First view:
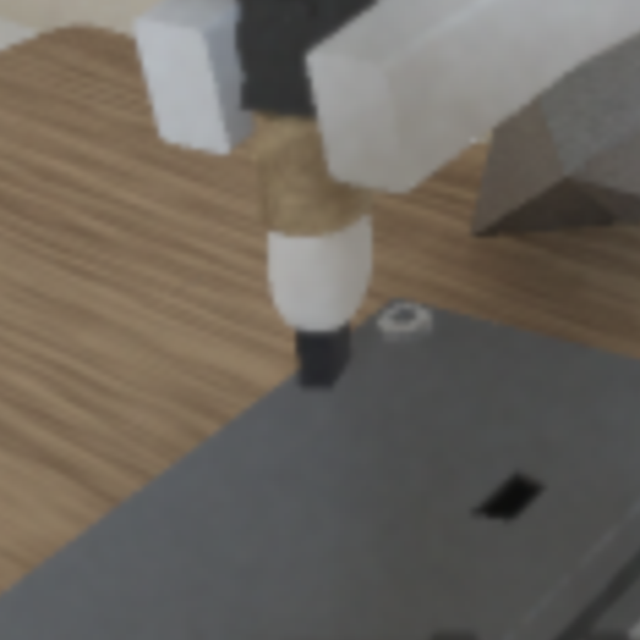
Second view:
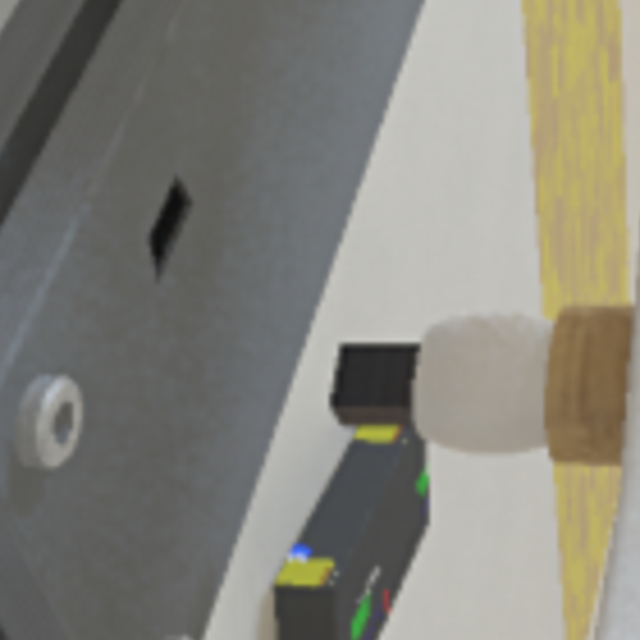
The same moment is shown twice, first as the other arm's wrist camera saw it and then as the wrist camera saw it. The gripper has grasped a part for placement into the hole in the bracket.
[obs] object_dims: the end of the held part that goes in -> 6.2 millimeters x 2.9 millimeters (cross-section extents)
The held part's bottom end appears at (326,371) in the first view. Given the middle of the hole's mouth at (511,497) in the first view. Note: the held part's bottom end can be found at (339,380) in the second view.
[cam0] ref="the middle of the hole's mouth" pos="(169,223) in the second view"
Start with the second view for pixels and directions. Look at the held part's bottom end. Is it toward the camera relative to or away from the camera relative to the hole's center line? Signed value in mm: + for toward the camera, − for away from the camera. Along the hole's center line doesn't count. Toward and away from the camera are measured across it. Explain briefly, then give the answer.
The second view: leading end at (339,380), hole at (169,223)
The first view: leading end at (326,371), hole at (511,497)
Let g be the gap along the axis, d the offset away from the second view's camera, and s the offset downward in the second view
s ≈ 10.2 mm
In the second view it looks 13.2 mm out along the axis: 0.93 g + 0.37 d - 0.02 s = 13.2
In the first view it looks -15.1 mm across the axis (right is positive): -1.0 d = -15.1
Solving: g = 8.4 mm, d = 15.1 mm
So: -15.1

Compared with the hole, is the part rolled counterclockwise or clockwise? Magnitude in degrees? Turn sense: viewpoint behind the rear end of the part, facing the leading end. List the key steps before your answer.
Across its leading end, its midline runs from (333,419) to (346,342)
Matched to the hole, that would run from (329,413) to (350,348)
So it's rolled about 18° counterclockwise
So: 18° counterclockwise

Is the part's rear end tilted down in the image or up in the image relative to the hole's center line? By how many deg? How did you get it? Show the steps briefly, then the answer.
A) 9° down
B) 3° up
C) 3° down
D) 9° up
Leading end at (339,380)
20 mm back along its center line: (600,383)
If it were straight, that would be at (603,399)
The difference has a component of 15.8 px up in the image
At about 13.6 px/mm, that's 15.8 / 13.6 = 1.2 mm
Its rear end leans asin(1.2 / 20) = 3° that way, so its leading end points down in the image
So: B

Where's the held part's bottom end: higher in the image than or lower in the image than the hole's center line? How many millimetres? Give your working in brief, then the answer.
Leading end at (339,380), hole at (169,223)
Gap along the axis ≈ 8.3 mm
Pushed straight in, it lands at (230,372)
Its miss has a component of 144.1 px down in the image
Scale that way ≈ 14.12 px/mm
Offset = 144.1 / 14.12 = 10.2 mm
So: 10.2 mm lower
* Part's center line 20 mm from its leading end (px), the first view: (315,171)
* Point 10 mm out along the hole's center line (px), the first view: (501,397)
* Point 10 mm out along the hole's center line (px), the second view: (315,233)
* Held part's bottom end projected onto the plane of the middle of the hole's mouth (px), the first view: (337,452)

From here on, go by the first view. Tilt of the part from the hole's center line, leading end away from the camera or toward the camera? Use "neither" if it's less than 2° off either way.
Away

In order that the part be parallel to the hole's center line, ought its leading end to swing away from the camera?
No
